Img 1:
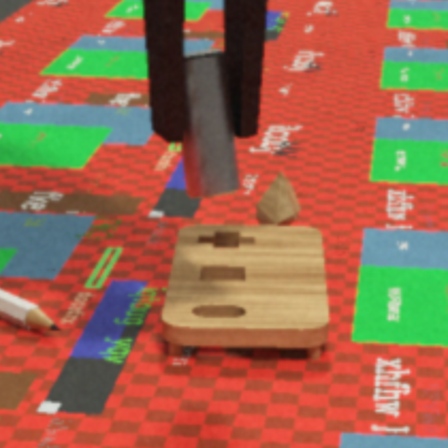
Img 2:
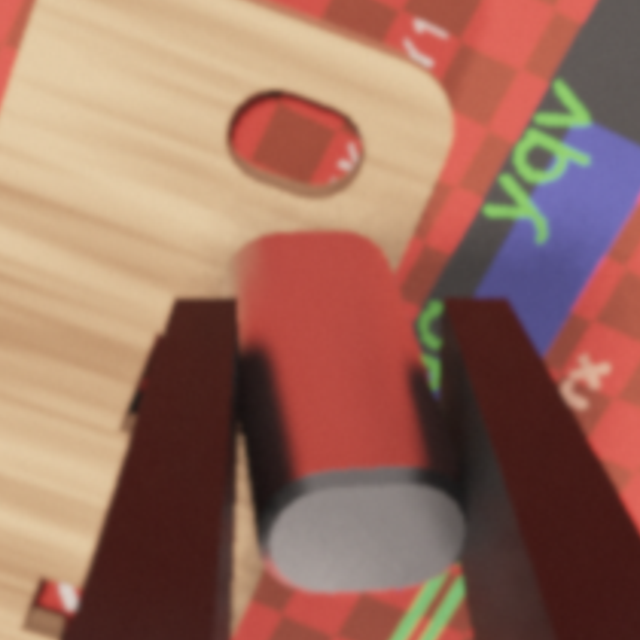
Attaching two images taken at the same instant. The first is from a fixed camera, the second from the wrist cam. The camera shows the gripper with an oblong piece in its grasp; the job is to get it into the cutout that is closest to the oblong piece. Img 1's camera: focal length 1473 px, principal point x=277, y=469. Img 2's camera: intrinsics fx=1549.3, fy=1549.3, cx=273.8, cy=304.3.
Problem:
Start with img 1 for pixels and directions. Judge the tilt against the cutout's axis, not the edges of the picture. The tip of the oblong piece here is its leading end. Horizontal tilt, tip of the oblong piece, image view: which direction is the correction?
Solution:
Left
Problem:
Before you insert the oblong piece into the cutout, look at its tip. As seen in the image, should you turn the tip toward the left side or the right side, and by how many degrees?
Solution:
The left side, 7 degrees
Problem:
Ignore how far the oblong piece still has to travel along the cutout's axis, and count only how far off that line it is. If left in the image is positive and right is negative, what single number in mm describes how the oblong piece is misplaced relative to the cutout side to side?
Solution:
+1.8 mm
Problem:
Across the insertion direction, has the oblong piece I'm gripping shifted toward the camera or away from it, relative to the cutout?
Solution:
It has shifted away from the camera.
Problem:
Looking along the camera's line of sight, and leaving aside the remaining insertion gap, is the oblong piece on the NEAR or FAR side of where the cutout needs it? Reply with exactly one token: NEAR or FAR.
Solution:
FAR
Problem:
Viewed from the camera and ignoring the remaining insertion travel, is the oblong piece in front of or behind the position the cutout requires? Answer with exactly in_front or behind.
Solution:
behind
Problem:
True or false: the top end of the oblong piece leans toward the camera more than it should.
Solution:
False
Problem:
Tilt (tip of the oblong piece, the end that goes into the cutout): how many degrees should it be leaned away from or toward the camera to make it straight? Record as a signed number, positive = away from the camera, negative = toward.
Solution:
5°
